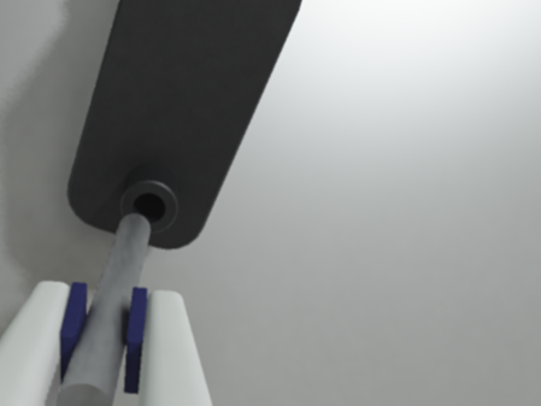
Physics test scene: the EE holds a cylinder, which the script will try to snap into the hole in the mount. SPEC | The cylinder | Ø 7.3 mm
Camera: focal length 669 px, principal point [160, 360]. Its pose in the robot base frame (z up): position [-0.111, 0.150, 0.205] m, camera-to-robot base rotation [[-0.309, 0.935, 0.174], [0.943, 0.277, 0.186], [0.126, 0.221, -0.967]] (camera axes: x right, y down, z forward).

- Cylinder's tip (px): [134, 229]
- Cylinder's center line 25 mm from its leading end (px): [123, 268]
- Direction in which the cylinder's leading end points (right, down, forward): [0.05, -0.48, 0.88]
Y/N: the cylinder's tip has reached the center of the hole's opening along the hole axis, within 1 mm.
No
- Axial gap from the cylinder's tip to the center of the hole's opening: 7.9 mm
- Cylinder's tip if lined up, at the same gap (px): [147, 224]
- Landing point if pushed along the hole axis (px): [136, 213]
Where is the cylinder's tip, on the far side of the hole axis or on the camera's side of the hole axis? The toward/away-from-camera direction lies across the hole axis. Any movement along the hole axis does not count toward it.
Far side
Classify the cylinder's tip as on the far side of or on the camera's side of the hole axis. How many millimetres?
1.7 mm to the far side
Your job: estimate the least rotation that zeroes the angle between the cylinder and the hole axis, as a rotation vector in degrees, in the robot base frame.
[-4, 10, 2]
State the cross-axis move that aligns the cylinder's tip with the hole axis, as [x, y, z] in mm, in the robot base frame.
[-2.0, 2.4, 1.0]
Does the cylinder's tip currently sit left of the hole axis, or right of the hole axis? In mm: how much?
2.8 mm left
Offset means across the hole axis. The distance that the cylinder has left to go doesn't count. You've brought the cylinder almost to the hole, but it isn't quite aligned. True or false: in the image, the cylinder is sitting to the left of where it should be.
True
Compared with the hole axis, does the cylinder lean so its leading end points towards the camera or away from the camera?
Away
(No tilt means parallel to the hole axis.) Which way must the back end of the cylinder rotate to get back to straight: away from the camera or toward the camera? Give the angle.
Away from the camera, 11°
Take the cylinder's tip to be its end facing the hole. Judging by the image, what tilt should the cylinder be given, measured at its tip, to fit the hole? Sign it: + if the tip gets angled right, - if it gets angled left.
-2°
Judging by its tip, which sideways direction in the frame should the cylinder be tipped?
Left
